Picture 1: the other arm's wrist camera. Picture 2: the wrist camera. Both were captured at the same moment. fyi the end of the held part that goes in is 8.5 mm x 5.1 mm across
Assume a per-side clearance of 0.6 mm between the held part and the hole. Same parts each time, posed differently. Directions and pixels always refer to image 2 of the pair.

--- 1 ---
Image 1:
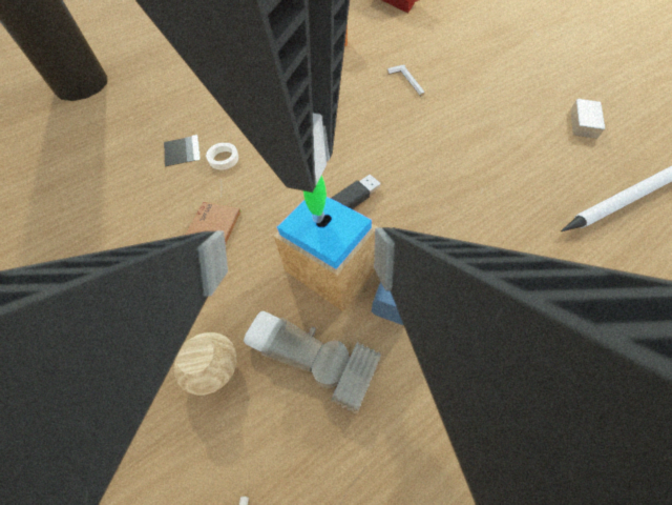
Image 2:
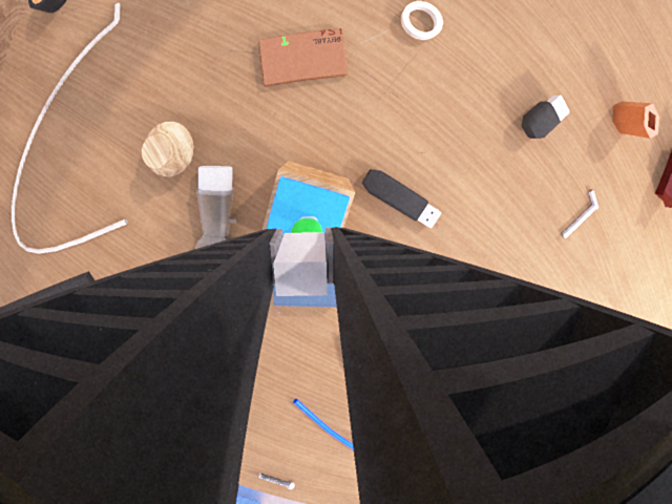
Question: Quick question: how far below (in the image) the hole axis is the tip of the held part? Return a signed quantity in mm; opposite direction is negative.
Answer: -3.6
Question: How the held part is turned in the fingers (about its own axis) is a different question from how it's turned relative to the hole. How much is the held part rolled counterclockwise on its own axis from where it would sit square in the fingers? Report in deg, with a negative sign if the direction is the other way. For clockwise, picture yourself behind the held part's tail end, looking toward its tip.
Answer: 0
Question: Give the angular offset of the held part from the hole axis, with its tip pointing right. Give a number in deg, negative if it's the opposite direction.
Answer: 1
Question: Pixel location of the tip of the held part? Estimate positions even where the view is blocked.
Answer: (308, 221)

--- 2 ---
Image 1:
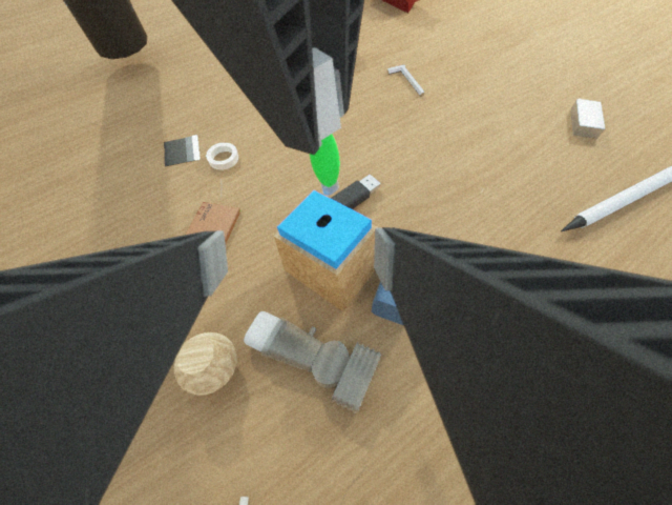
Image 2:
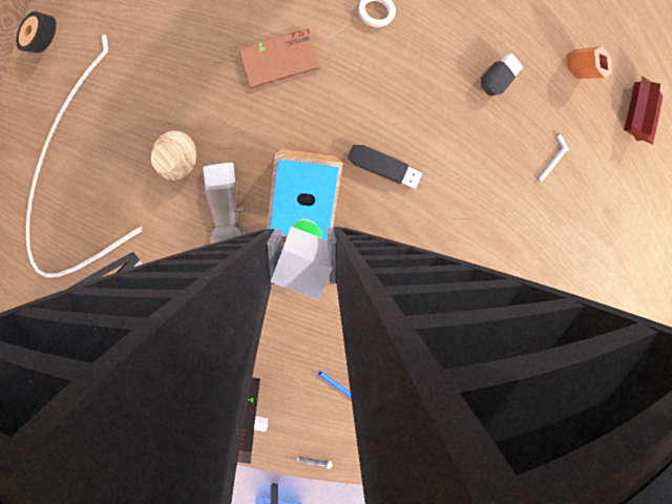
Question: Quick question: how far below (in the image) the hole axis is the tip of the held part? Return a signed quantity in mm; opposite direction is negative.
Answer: 7.9
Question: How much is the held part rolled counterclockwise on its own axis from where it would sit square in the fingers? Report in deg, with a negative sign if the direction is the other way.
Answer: -24
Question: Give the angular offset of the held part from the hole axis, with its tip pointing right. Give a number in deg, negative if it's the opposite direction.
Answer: 3
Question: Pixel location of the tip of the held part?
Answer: (307, 225)

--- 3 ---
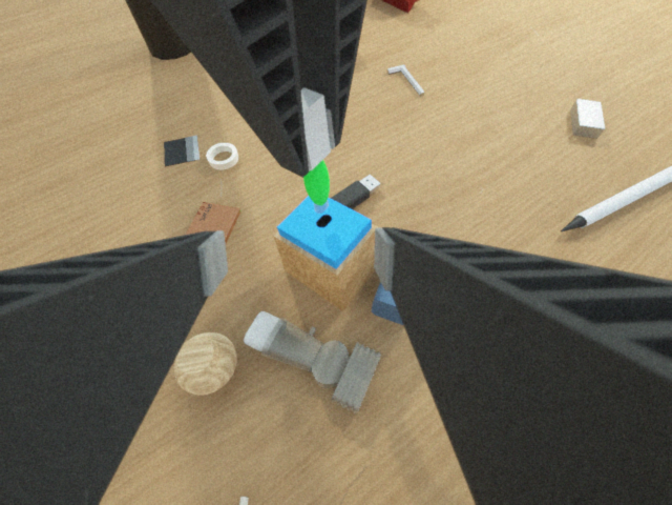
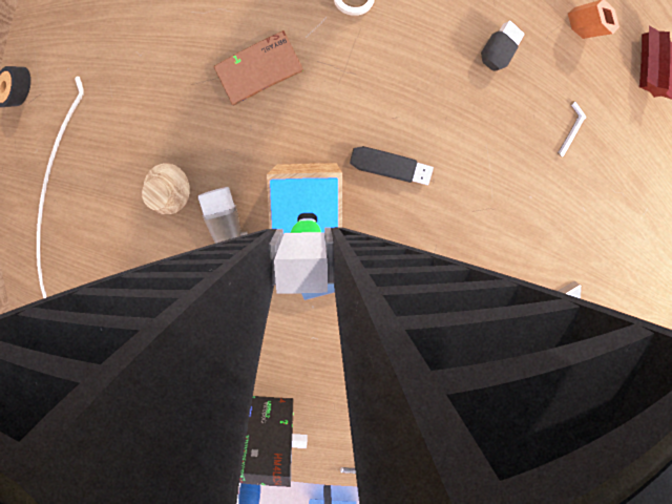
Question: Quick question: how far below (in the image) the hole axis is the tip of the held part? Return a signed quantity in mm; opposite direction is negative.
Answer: 0.0
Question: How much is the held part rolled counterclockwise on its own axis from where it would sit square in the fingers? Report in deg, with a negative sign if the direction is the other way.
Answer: 0
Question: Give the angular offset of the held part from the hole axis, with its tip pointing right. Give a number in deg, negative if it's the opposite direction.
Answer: 0
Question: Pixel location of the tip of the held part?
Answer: (307, 224)
